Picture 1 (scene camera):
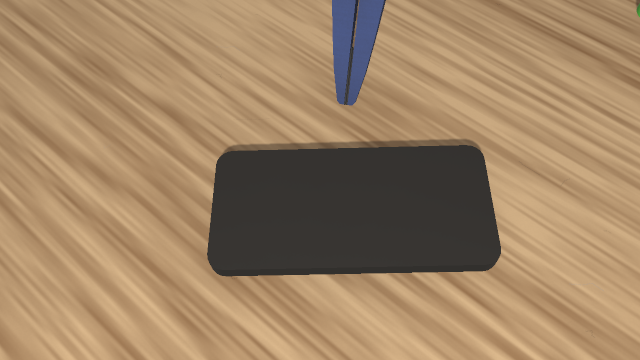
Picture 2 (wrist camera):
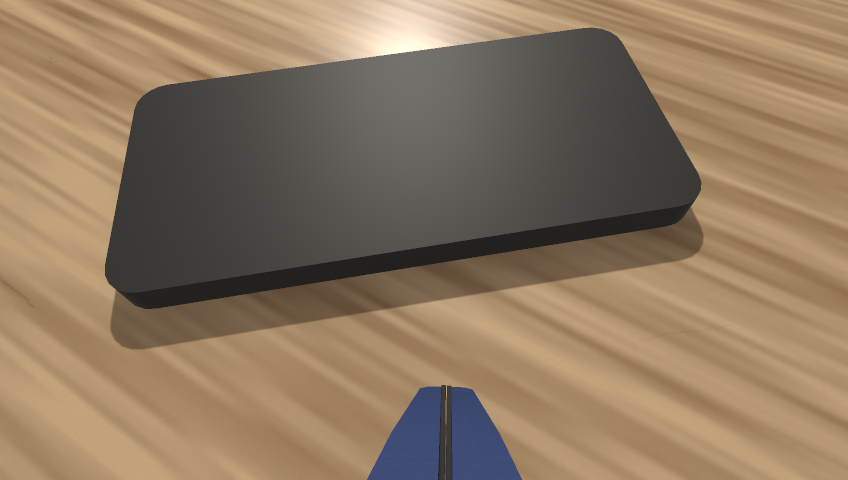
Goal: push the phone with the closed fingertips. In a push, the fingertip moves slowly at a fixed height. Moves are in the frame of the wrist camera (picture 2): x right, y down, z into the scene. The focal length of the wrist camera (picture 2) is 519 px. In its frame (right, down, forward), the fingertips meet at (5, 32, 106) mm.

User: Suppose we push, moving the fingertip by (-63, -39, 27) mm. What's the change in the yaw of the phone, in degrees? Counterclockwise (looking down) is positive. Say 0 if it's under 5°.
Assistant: -17

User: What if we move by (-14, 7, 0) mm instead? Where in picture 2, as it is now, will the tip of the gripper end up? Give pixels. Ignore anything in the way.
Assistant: (376, 431)

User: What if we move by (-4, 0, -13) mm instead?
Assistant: (428, 417)

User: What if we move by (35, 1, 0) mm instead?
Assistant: (619, 398)
